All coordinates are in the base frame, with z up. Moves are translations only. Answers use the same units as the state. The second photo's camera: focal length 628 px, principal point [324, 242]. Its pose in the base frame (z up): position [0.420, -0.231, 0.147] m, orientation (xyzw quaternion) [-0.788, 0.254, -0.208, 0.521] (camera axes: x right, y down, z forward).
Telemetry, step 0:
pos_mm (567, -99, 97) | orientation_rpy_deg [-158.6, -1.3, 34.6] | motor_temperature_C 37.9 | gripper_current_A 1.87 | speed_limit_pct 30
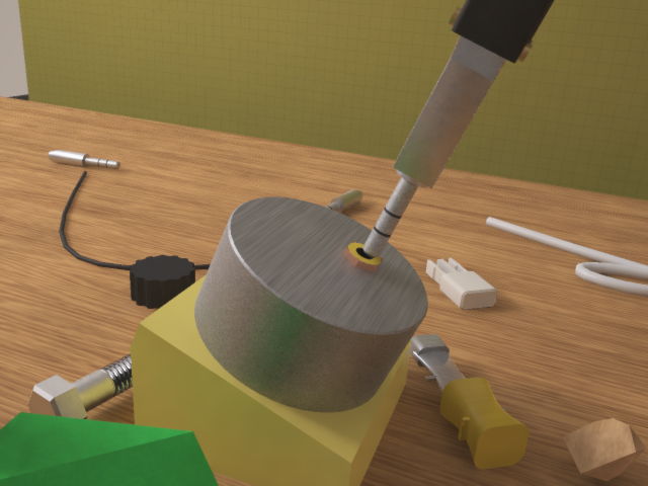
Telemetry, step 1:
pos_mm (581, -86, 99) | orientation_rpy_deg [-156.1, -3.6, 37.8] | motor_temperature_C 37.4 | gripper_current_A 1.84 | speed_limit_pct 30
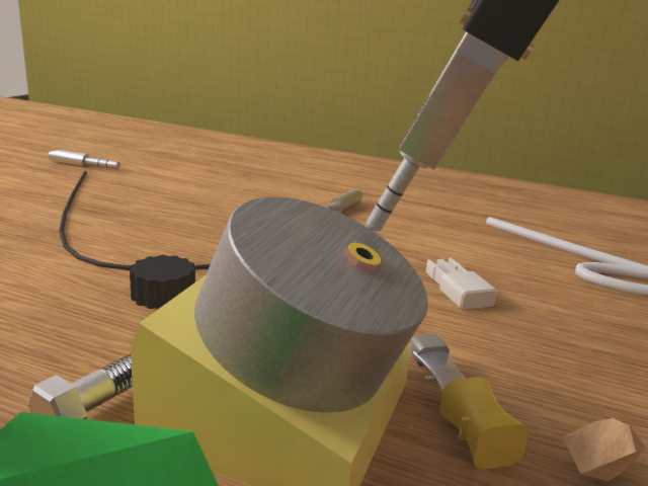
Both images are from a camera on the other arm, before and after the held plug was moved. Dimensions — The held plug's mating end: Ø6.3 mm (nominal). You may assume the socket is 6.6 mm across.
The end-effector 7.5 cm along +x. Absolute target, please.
(656, -86, 99)

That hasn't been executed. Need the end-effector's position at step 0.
(567, -99, 97)

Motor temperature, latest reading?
37.4 C
